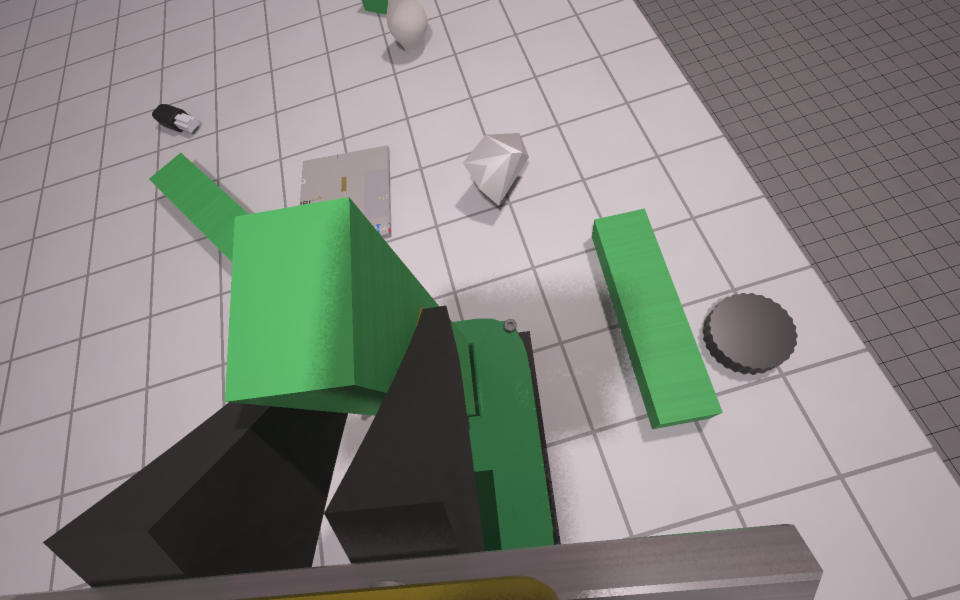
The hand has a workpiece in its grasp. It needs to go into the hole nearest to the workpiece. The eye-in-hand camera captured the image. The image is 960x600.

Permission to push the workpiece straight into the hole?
Yes. It's lined up and straight, so slide it straight in.

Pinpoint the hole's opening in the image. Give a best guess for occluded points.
x=452, y=382

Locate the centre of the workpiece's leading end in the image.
x=447, y=379

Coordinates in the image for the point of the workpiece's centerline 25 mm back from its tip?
x=434, y=372

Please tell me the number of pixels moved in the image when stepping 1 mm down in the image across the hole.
2.3

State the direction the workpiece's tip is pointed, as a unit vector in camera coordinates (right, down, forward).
[0.13, 0.28, 0.95]

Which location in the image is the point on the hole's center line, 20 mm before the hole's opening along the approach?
x=443, y=377

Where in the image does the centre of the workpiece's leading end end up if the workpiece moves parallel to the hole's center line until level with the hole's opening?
x=452, y=382
